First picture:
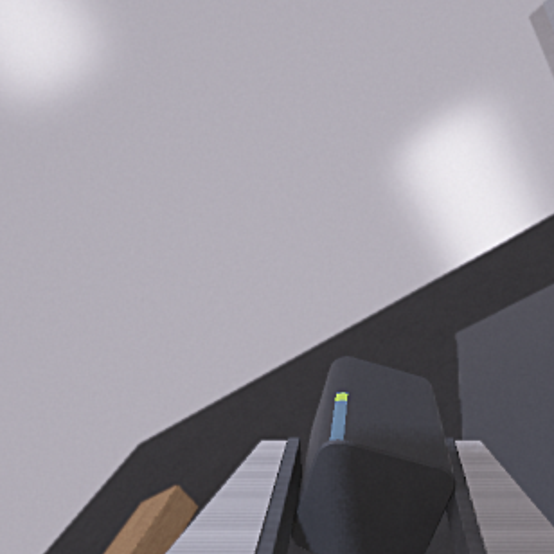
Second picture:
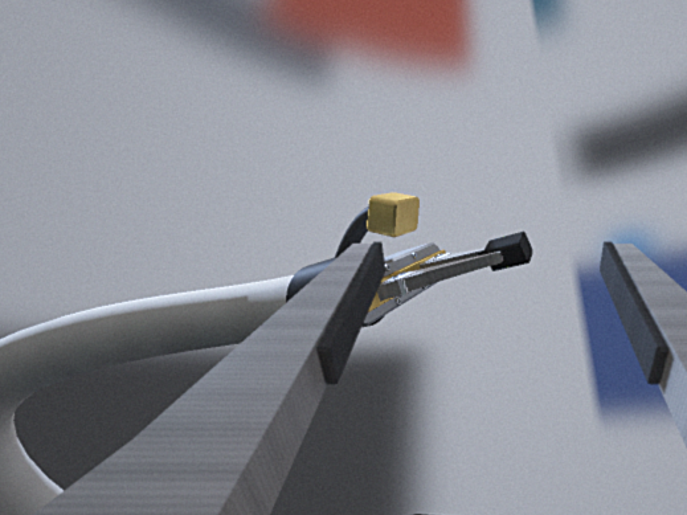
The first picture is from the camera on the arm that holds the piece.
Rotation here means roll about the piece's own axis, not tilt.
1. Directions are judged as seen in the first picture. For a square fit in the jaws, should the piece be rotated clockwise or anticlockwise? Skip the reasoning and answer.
anticlockwise
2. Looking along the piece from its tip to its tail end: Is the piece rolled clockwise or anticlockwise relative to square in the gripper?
anticlockwise
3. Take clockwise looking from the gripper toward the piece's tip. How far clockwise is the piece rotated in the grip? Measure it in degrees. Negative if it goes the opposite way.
17
